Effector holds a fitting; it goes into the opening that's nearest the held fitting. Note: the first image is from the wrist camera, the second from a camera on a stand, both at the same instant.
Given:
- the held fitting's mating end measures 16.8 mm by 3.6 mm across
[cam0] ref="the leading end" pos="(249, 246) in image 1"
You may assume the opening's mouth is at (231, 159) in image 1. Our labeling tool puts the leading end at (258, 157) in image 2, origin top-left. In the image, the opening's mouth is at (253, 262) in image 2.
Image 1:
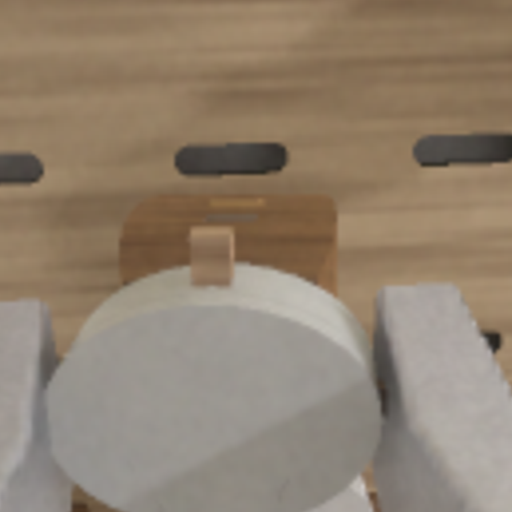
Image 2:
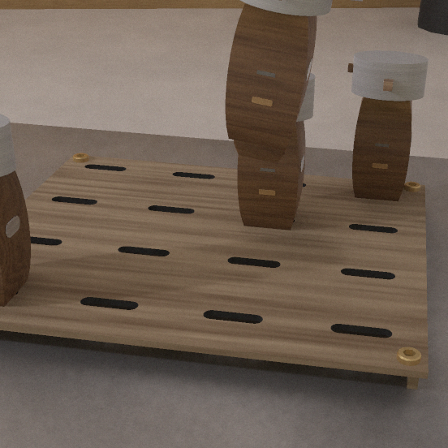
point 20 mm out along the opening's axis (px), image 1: (242, 199)
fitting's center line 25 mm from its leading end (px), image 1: (239, 296)
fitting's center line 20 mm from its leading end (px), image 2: (266, 99)
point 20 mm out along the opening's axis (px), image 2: (254, 208)
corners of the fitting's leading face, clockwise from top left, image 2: (239, 150), (278, 159), (277, 163), (237, 154)
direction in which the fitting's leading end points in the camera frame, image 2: [-0.15, 0.77, 0.63]
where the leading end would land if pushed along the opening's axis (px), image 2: (256, 261)
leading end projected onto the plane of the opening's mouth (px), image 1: (227, 163)
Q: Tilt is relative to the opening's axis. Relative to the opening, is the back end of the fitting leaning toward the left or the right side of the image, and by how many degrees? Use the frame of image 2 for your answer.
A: Toward the right side, 6 degrees
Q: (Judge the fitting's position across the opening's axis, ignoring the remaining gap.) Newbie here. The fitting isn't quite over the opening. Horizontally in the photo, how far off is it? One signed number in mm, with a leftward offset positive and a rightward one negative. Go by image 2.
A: -0.8 mm
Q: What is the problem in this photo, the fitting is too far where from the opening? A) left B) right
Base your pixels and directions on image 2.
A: B
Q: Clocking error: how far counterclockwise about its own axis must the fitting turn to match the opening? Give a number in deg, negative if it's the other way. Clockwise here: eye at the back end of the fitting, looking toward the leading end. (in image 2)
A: 0
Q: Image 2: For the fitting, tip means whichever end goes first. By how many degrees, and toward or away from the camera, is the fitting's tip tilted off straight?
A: 9 degrees, away from the camera.
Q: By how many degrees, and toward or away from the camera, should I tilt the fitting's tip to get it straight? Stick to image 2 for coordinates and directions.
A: 9 degrees, toward the camera.
